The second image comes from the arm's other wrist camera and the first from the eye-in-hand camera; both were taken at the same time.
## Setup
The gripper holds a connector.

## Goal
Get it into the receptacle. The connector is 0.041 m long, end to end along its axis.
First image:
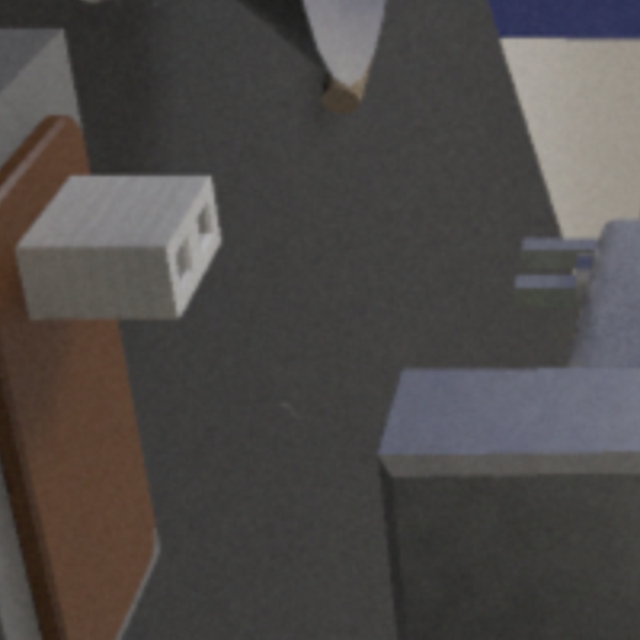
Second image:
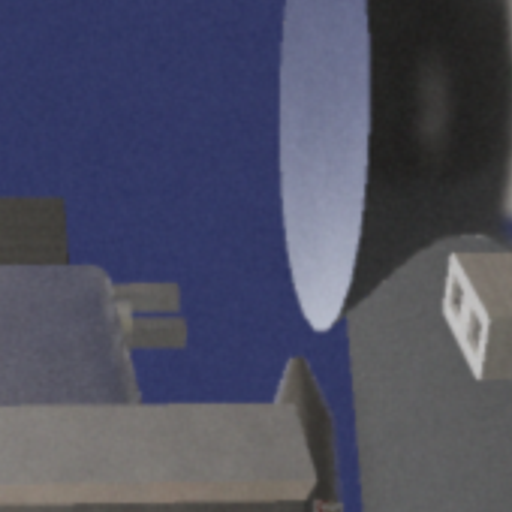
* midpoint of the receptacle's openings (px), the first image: (194, 244)
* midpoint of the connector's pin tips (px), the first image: (519, 272)
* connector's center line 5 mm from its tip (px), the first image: (567, 272)
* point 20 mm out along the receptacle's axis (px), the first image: (386, 243)
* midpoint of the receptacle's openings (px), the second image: (465, 314)
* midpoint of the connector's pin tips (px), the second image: (181, 314)
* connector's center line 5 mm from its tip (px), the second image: (138, 314)
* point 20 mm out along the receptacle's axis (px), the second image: (298, 315)
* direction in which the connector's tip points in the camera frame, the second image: [1.00, 0.00, 0.07]
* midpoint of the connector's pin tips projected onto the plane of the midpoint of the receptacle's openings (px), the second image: (474, 313)
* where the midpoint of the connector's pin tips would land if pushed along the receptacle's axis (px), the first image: (189, 275)
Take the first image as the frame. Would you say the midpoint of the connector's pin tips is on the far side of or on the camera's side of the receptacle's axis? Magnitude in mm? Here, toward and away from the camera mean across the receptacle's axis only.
camera's side, 1.7 mm
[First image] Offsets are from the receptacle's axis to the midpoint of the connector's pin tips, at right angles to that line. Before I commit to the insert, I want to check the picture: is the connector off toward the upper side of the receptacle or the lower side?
It's off toward the lower side in the picture.
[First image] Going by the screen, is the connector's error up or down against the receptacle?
The error is down on the screen.
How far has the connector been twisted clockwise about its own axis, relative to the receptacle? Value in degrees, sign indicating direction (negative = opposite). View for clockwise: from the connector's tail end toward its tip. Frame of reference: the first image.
0
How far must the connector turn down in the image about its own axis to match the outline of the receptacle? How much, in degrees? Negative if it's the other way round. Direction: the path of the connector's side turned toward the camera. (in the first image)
0
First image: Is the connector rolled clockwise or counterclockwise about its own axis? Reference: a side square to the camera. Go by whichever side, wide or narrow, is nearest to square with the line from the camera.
counterclockwise
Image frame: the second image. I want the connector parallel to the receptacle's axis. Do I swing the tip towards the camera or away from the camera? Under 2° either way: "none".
none
